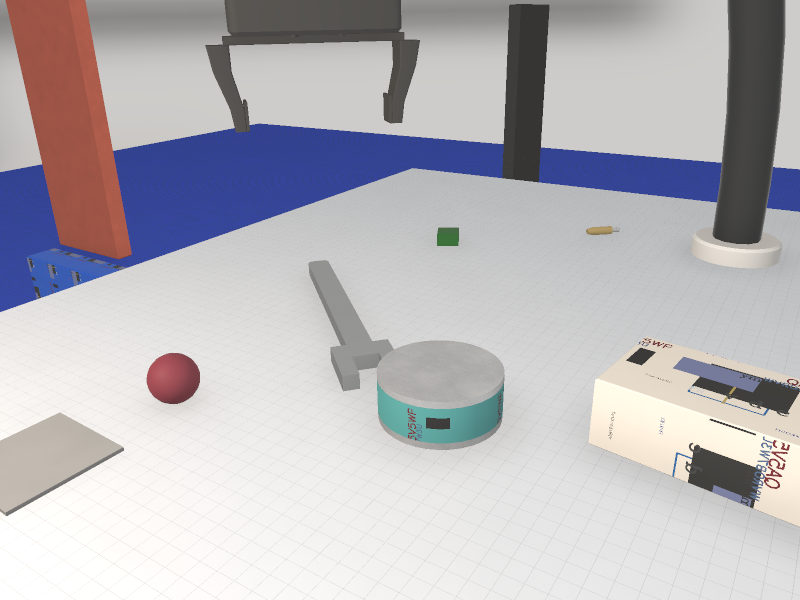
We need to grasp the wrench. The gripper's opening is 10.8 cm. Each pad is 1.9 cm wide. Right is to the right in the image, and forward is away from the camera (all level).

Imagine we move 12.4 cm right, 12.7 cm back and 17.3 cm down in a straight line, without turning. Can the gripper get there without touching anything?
No
